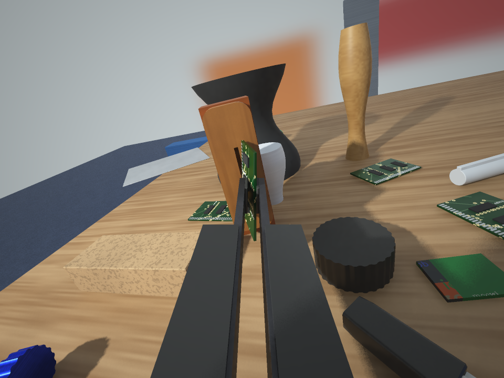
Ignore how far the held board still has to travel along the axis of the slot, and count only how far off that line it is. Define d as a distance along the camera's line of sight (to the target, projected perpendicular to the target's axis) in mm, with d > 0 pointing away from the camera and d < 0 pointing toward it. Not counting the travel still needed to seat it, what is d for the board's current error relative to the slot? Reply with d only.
-5.1
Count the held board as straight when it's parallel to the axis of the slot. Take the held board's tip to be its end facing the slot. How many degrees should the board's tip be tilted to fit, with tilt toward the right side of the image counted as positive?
7°
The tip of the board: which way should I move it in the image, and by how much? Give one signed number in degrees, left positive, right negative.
-7°
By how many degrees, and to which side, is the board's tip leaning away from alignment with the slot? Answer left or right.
7 degrees, left
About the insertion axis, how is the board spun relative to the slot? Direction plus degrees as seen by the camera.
CW 13°
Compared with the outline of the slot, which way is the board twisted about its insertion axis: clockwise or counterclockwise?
It's twisted clockwise.
